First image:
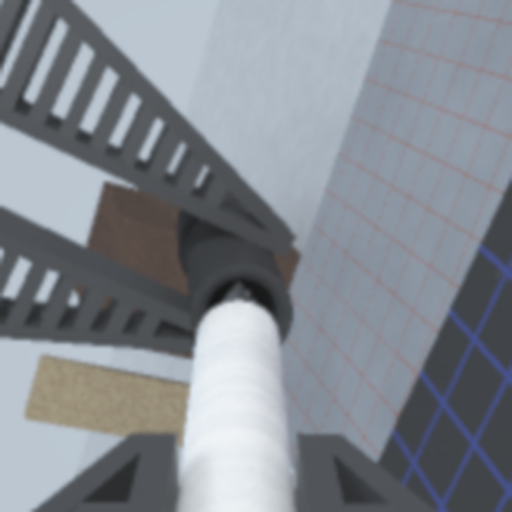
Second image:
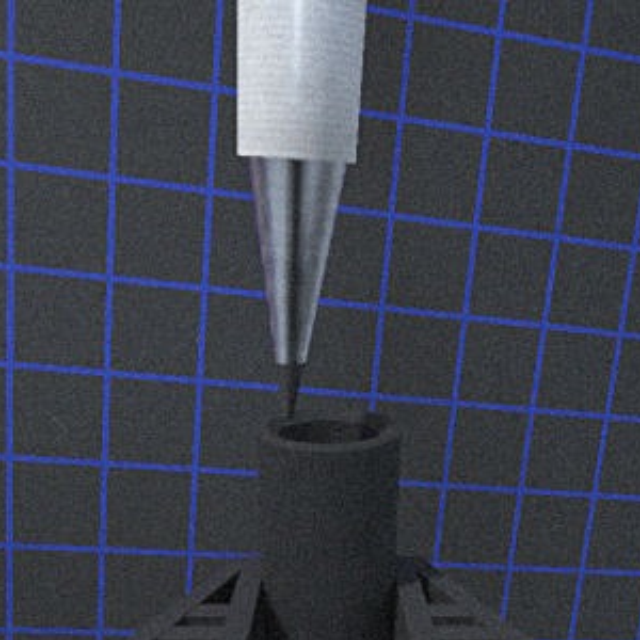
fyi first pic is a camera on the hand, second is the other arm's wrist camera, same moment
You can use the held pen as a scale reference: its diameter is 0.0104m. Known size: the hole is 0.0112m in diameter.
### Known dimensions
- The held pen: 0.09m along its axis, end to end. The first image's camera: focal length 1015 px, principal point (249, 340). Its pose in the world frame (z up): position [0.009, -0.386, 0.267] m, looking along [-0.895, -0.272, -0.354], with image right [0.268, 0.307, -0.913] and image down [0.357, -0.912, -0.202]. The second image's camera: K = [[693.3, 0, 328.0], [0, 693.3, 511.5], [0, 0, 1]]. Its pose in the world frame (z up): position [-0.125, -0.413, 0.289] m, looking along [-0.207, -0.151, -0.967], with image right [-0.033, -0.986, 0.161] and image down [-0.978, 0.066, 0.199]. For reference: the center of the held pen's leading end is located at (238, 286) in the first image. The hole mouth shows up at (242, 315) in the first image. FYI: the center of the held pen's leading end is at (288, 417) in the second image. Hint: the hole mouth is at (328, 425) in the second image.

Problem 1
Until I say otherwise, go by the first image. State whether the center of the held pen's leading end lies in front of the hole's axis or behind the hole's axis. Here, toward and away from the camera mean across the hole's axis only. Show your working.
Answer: The first image: leading end at (238, 286), hole at (242, 315)
The second image: leading end at (288, 417), hole at (328, 425)
Let g be the gap along the axis, d the offset away from the first image's camera, and s the offset to the right in the first image
s ≈ 0.6 mm
In the first image it looks -4.4 mm out along the axis: 0.29 g + 0.96 d - 0.01 s = -4.4
In the second image it looks 0.8 mm out along the axis: 0.96 g + 0.18 d + 0.21 s = 0.8
Solving: g = 1.7 mm, d = -5.1 mm
Answer: In front

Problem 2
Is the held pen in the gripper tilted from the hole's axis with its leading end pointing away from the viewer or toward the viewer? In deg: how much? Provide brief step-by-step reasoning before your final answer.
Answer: Leading end at (238, 286)
50 mm back along its center line: (237, 425)
If it were straight, that would be at (270, 411)
The difference has a component of 6.3 px away from the viewer
At about 8.95 px/mm, that's 6.3 / 8.95 = 0.7 mm
Its tail end leans asin(0.7 / 50) = 1° that way, so its leading end points toward the viewer
Answer: 1° toward
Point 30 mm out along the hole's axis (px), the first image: (258, 384)
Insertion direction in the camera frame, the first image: [-0.08, -0.31, 0.95]
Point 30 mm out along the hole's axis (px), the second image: (328, 109)
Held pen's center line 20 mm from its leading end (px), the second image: (295, 209)
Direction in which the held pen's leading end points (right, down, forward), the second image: [-0.06, 0.90, 0.44]
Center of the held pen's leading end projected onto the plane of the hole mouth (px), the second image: (288, 432)
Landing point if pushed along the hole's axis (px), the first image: (237, 283)

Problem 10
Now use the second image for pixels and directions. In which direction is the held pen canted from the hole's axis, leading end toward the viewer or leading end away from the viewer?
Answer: Away

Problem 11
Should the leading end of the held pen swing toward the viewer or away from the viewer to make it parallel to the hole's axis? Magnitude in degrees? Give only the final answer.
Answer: 3° toward
